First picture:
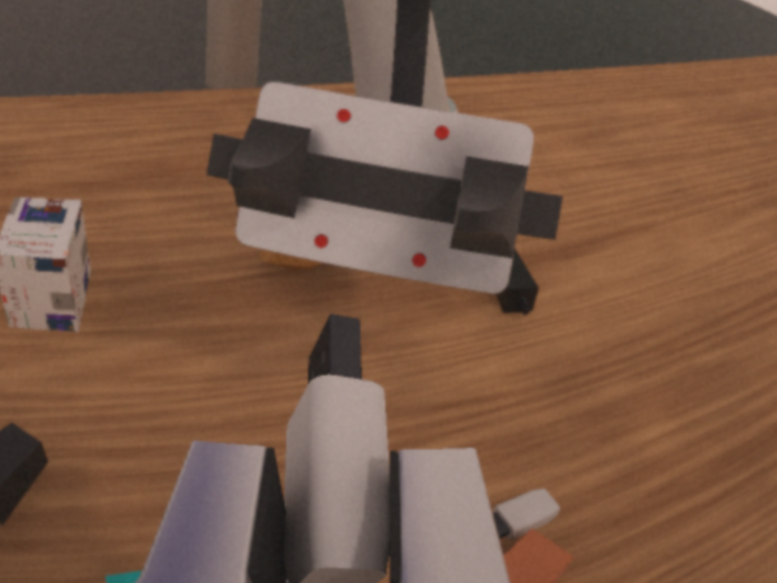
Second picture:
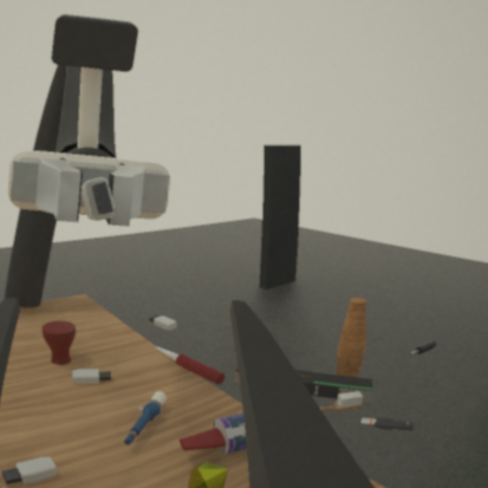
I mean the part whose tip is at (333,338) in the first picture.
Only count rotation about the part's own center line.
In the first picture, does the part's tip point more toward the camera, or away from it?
away

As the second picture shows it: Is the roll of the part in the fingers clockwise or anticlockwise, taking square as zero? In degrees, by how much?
19 degrees anticlockwise

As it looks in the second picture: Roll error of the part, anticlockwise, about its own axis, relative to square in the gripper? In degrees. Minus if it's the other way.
+19

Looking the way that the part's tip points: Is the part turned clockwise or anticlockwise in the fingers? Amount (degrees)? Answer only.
19 degrees clockwise
